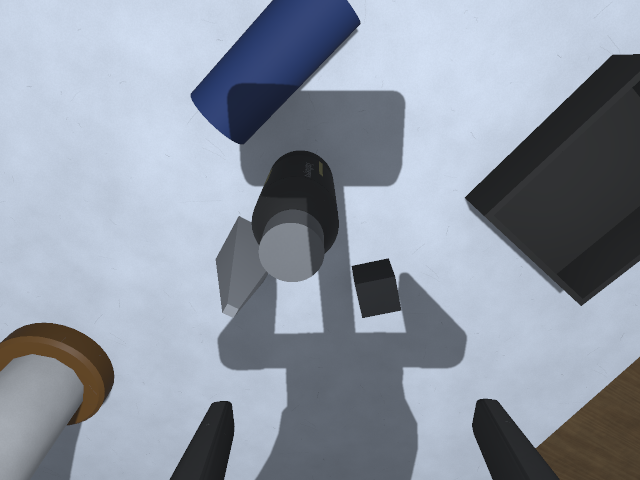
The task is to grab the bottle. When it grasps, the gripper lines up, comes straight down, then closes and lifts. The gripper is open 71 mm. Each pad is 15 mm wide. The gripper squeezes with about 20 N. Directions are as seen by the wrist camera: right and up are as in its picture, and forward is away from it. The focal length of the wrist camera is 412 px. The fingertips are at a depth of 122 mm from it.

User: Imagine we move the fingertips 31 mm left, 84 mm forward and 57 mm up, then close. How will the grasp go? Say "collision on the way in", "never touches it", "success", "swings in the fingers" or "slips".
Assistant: success

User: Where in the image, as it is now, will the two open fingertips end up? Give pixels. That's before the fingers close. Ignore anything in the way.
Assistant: [206, 229] and [348, 228]
